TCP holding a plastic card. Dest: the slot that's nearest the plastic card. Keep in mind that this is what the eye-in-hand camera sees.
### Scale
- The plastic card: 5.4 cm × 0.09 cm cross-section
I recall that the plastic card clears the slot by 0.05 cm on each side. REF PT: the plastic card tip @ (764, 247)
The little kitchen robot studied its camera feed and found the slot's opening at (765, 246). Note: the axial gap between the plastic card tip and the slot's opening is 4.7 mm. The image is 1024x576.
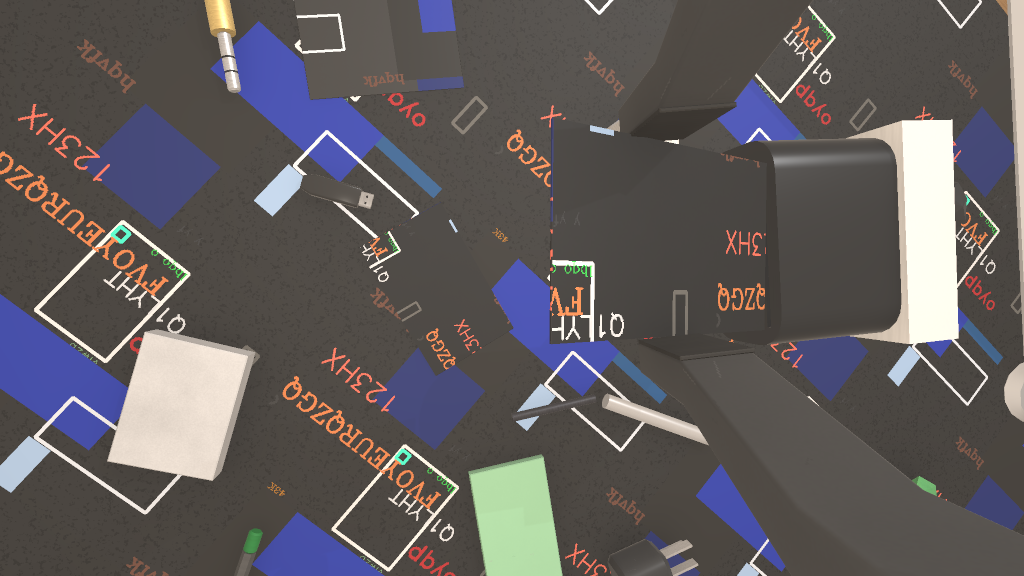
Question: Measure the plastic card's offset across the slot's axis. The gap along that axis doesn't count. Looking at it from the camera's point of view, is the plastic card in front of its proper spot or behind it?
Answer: front
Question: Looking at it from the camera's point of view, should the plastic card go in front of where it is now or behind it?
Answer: behind
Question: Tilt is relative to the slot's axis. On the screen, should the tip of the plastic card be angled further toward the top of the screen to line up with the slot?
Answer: Yes
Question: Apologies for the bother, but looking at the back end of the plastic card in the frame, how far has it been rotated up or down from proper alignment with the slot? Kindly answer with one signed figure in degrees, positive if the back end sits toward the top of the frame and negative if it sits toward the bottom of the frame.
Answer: +4.8°
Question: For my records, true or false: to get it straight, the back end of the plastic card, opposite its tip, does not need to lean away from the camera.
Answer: False
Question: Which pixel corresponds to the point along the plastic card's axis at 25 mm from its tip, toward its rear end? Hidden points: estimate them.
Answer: (715, 243)
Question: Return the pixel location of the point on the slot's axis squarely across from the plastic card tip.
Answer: (753, 247)
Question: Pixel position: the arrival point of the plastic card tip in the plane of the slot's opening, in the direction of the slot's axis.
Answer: (777, 246)
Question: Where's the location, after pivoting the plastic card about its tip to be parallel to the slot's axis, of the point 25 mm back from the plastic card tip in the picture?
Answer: (694, 251)
